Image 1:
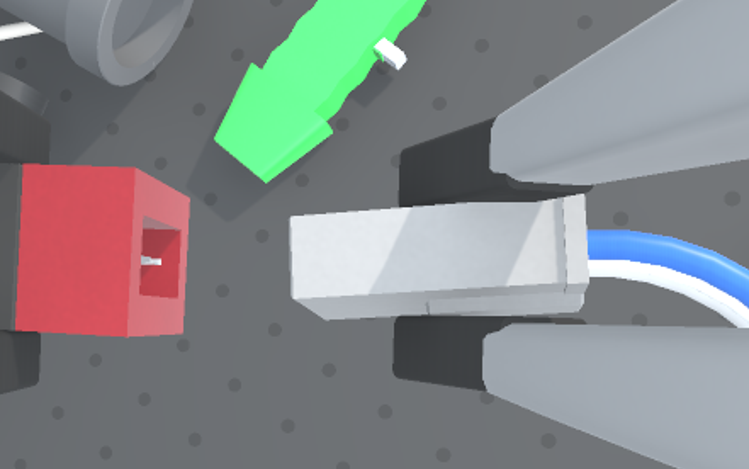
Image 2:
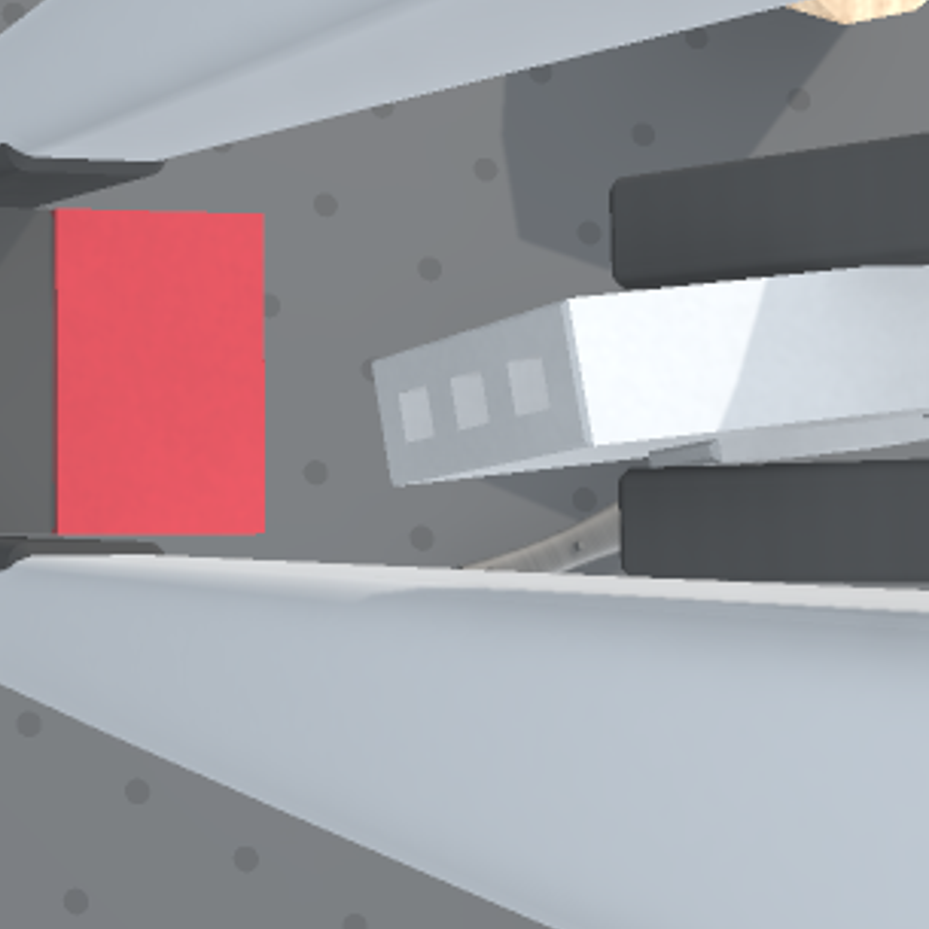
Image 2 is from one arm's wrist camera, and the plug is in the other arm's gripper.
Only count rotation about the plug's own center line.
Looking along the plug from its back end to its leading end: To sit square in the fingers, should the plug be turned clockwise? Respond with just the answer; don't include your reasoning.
No
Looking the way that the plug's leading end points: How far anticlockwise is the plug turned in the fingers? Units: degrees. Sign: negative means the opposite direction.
-5
